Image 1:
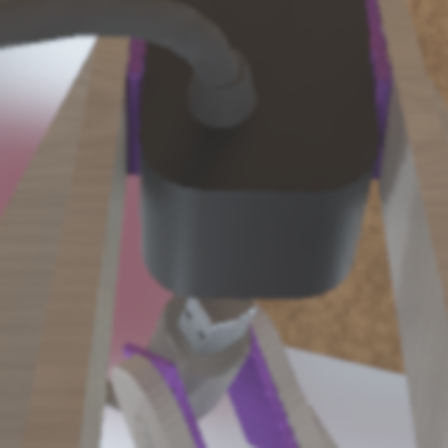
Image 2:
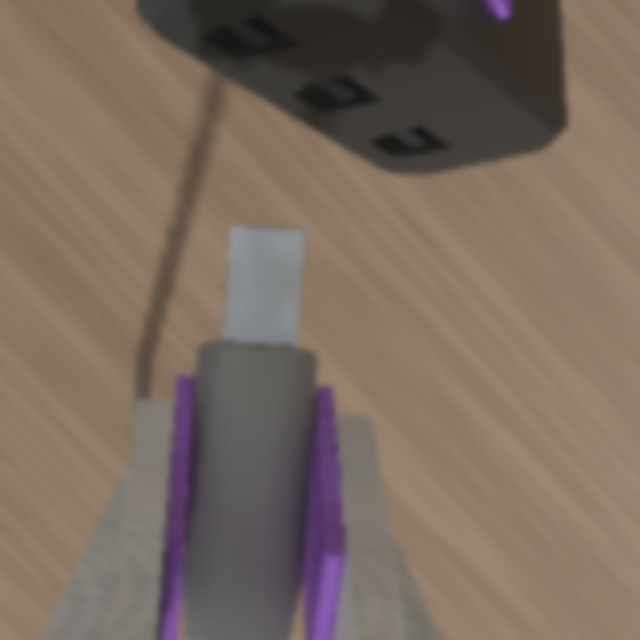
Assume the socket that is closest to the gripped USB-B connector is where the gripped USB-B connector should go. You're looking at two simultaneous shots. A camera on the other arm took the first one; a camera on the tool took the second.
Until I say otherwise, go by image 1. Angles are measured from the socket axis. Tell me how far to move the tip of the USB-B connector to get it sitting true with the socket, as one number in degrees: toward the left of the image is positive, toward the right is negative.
9.4°
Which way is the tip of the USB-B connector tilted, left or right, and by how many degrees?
Right, 9.4 degrees
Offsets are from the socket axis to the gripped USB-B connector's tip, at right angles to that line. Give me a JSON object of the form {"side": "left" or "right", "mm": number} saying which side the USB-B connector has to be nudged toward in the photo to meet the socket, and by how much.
{"side": "left", "mm": 2}
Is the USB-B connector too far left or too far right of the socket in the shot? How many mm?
Right, 2 mm
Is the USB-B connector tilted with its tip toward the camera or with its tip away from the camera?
It's tilted 5.3° with its tip toward the camera.
